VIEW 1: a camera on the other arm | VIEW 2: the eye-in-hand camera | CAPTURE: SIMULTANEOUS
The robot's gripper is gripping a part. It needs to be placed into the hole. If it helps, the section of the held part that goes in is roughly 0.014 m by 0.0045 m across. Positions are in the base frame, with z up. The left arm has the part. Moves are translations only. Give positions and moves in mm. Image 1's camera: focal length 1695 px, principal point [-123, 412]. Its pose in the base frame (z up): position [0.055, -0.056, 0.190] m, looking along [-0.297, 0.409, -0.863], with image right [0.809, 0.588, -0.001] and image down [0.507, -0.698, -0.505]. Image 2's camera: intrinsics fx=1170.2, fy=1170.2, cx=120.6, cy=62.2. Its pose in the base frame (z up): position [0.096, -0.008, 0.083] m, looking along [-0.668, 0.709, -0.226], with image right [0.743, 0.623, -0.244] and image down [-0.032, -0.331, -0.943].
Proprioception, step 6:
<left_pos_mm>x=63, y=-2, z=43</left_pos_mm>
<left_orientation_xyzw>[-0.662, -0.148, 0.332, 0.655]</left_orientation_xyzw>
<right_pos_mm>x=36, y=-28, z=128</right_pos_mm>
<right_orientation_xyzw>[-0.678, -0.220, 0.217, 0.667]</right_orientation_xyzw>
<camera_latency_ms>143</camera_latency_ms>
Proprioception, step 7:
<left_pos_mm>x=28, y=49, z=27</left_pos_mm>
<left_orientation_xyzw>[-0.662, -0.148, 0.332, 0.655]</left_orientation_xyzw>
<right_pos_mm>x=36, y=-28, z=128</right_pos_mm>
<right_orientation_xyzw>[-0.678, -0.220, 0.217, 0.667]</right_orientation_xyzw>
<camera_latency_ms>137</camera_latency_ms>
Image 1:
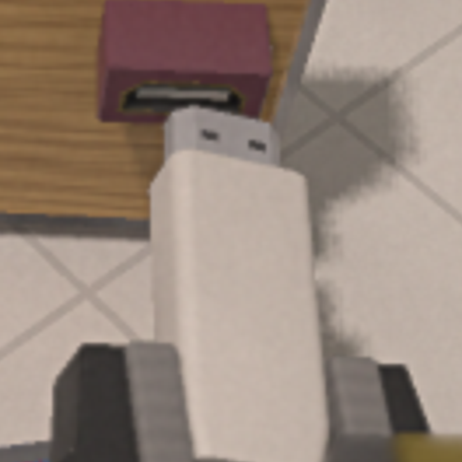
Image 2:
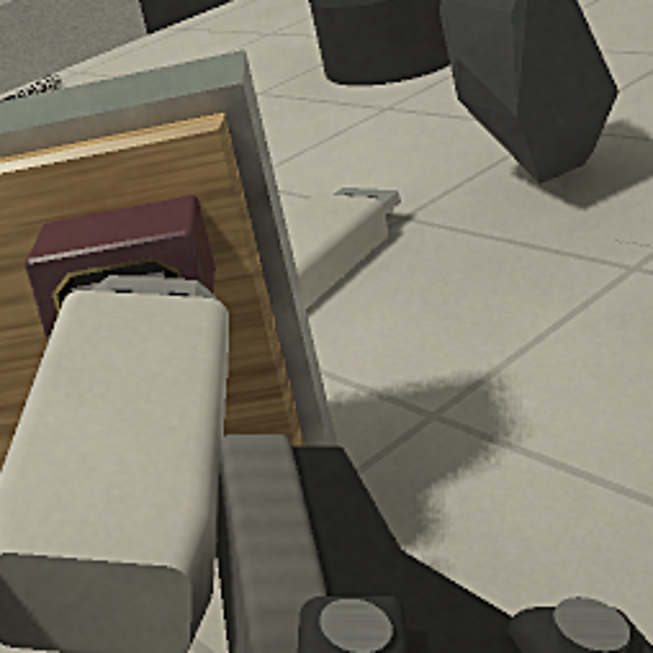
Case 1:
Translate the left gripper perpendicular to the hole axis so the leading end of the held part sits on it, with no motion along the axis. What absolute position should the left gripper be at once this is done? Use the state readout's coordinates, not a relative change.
x=24, y=46, z=27
